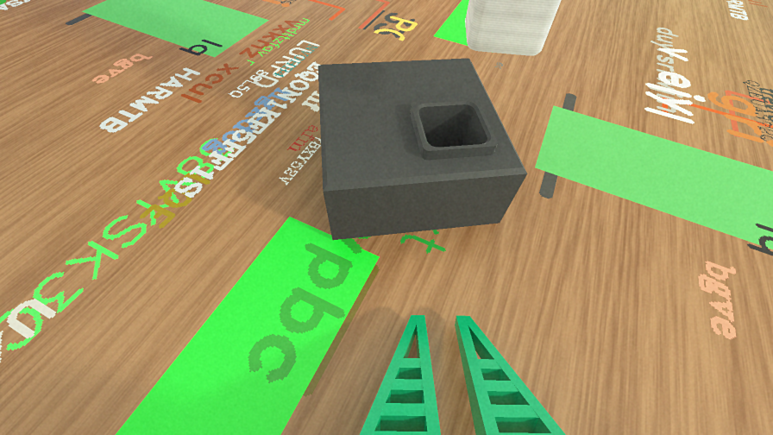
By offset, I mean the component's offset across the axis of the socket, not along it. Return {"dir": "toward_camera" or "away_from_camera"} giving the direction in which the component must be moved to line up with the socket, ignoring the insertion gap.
{"dir": "toward_camera"}

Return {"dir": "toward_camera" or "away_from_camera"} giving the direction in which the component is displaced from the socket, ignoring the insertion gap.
{"dir": "away_from_camera"}

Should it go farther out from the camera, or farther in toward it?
Farther in toward the camera, 8 mm.

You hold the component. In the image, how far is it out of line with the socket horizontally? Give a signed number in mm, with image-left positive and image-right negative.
-8 mm

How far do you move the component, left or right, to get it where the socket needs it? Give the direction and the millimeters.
8 mm left

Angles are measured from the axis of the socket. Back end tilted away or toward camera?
away

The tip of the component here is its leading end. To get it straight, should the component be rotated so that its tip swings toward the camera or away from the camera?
Away from the camera

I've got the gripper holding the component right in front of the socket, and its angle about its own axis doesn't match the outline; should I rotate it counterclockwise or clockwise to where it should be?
Rotate it 15° counterclockwise.

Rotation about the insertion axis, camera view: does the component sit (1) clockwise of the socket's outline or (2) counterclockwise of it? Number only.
1

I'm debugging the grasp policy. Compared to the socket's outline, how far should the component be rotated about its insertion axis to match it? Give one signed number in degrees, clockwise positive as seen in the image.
-15°
